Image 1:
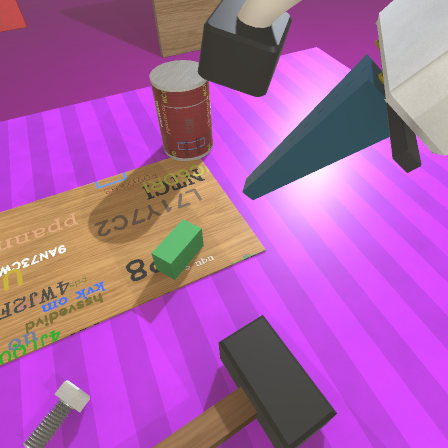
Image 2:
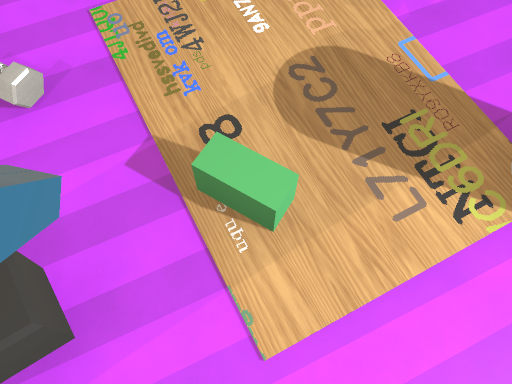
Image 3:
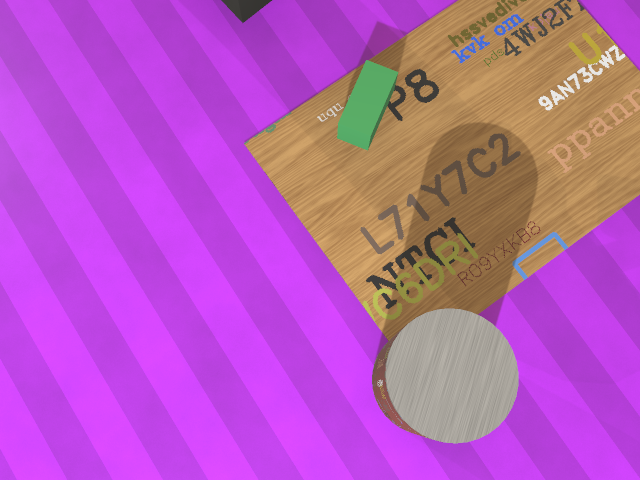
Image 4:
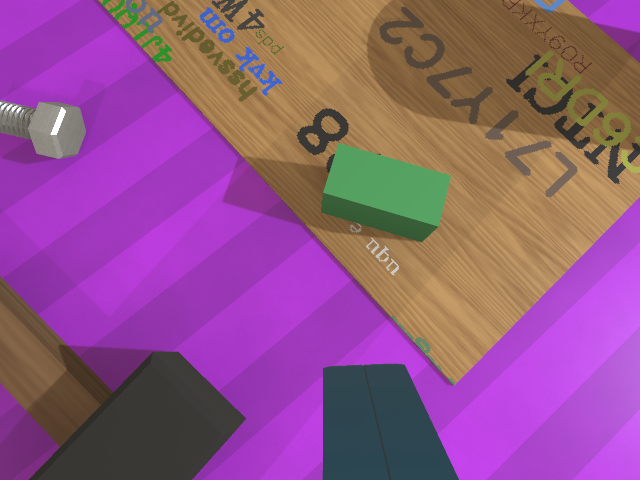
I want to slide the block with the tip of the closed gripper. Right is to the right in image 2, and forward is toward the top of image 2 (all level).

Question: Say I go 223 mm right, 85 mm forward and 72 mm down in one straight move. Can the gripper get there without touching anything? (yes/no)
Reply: no
